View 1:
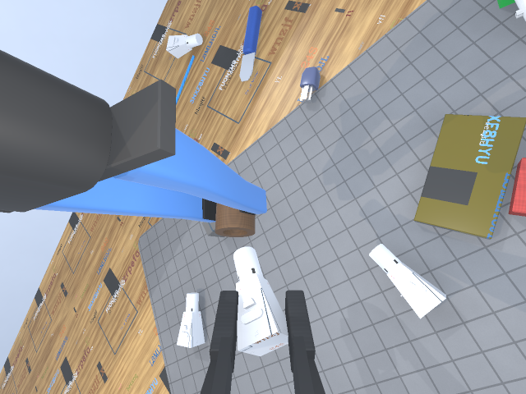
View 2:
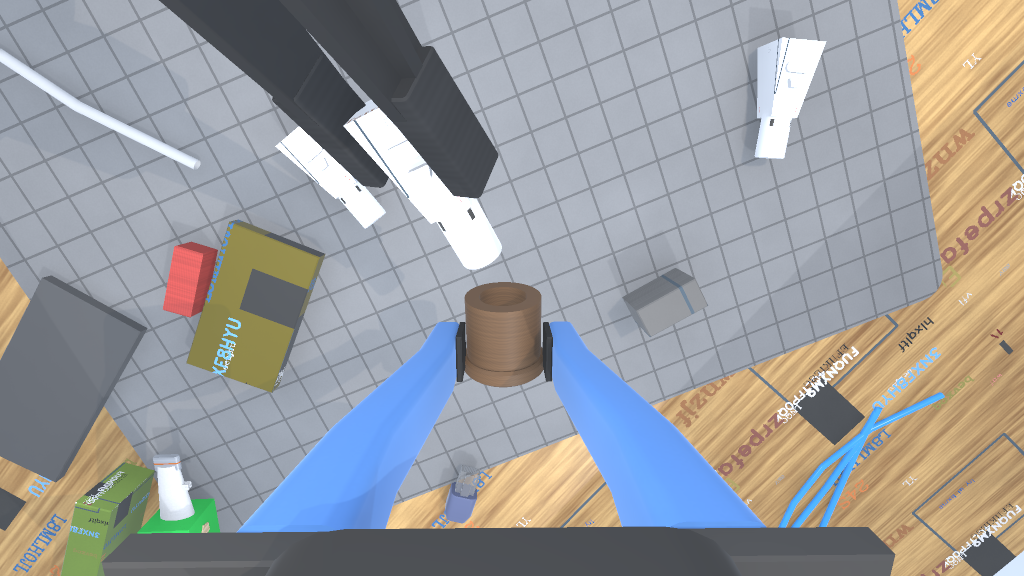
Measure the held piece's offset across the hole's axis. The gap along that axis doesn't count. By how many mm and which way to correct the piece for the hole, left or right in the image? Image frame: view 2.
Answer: 6.2 mm right
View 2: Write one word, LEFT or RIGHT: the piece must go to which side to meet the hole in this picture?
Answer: RIGHT
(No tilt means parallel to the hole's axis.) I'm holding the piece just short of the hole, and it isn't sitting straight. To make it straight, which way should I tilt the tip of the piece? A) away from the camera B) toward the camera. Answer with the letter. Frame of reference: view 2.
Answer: B
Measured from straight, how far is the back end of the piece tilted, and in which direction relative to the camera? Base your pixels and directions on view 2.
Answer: 12°, toward the camera
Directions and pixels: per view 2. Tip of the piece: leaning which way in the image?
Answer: Right
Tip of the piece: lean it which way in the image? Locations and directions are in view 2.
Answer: Left
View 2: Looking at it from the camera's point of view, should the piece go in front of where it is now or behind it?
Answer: front
